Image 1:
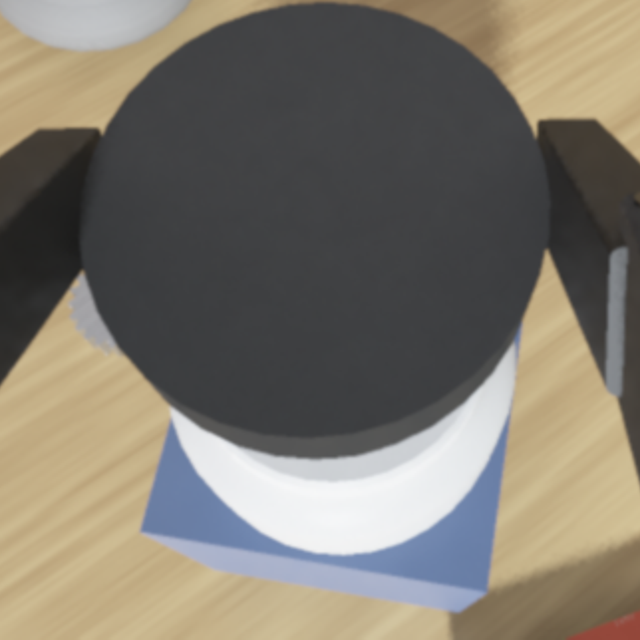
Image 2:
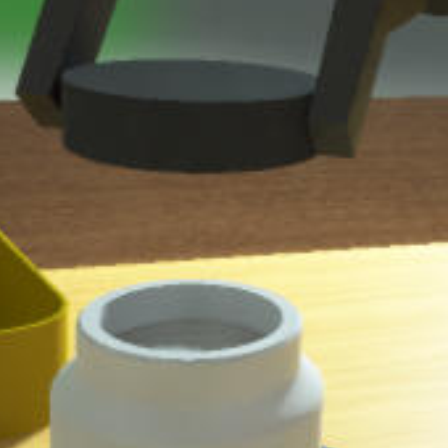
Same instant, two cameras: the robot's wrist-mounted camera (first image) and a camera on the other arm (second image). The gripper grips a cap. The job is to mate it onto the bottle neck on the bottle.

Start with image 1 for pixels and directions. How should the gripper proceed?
It's lined up and straight, so guide it straight on.
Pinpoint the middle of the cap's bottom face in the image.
(325,239)
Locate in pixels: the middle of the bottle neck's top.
(339,327)
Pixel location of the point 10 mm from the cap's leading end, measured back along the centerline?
(320,211)
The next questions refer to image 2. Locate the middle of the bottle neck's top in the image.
(191,315)
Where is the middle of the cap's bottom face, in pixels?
(194,142)
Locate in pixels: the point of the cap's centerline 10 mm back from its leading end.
(195,97)
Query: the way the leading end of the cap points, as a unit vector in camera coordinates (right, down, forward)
[-0.06, 0.97, 0.23]
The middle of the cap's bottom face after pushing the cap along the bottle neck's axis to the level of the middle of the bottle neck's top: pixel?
(191,315)
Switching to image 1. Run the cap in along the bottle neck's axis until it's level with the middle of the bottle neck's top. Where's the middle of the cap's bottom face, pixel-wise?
(339,324)
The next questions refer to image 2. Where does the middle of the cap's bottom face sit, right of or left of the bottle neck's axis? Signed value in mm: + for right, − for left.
-0.2
